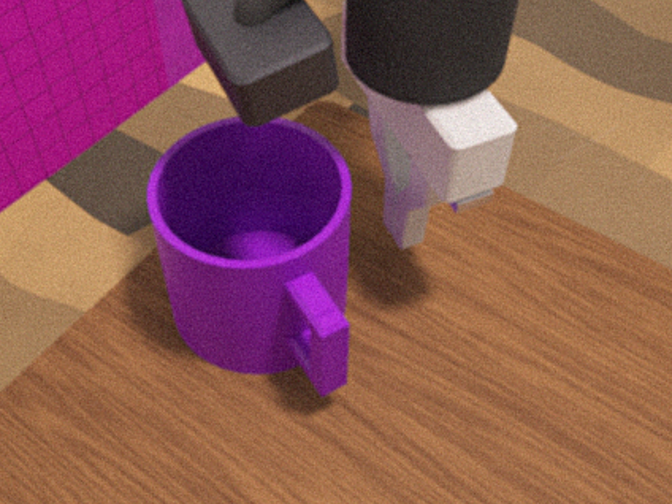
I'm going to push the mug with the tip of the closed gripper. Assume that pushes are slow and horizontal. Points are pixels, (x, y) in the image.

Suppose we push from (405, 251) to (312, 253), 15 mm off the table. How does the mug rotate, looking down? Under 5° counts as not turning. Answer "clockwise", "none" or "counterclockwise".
counterclockwise
